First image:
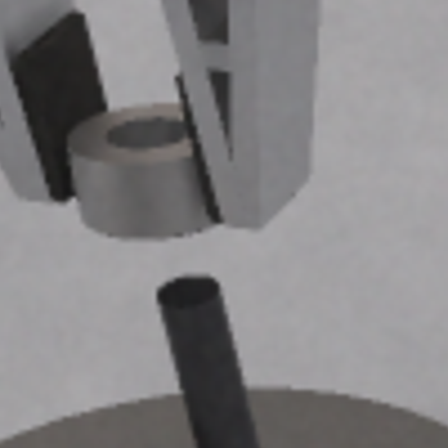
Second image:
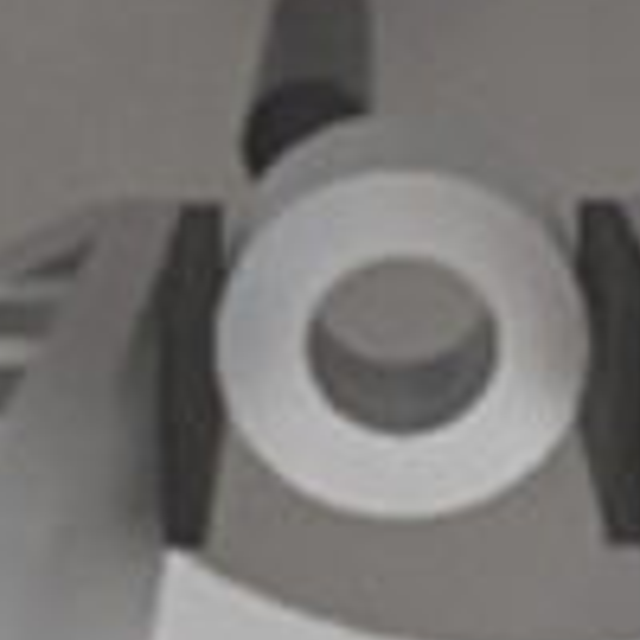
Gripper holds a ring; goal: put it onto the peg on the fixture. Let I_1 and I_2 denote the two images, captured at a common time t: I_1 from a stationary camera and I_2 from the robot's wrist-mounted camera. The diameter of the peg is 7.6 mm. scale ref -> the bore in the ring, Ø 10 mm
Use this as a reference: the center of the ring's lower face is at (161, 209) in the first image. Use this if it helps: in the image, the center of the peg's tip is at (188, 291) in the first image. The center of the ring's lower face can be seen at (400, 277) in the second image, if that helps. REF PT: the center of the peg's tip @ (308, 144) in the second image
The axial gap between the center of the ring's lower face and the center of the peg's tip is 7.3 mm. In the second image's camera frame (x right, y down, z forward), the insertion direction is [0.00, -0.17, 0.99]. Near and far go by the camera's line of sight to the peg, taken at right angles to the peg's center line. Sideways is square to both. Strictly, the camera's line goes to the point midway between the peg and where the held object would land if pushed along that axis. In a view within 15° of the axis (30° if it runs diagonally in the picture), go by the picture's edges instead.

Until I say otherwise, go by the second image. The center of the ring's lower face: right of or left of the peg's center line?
Right
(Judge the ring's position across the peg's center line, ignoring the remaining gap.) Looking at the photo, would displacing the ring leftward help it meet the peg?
Yes
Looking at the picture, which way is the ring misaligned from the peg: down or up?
Down
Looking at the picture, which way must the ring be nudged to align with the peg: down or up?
Up
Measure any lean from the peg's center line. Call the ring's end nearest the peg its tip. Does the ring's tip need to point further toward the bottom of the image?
Yes
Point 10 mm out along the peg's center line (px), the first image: (169, 219)
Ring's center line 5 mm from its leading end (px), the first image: (155, 170)
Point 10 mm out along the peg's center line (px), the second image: (304, 180)
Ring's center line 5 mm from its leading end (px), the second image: (401, 312)
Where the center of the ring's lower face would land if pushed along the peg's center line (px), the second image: (398, 247)
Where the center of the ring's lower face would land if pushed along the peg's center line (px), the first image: (175, 260)
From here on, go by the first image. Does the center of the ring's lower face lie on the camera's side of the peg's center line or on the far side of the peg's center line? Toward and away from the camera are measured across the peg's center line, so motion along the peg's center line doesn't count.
Far side
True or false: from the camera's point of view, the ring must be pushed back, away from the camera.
False
